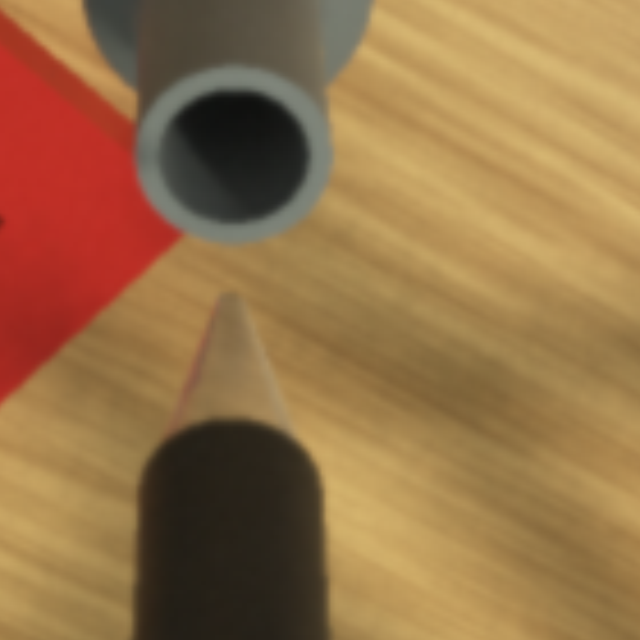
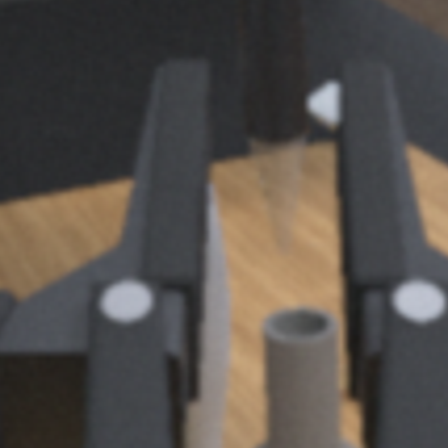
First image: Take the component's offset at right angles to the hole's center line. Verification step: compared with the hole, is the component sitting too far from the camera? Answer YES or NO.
YES
